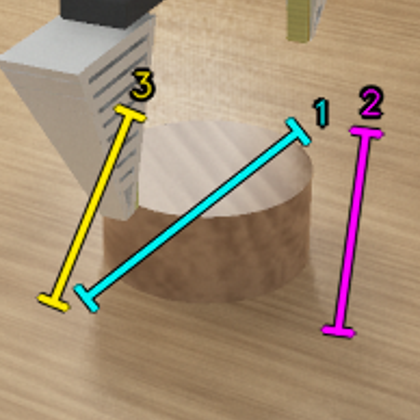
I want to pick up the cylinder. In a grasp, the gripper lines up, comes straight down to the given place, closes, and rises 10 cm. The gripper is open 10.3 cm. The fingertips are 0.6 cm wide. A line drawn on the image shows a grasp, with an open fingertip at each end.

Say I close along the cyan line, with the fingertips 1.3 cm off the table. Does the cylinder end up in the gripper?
Yes.
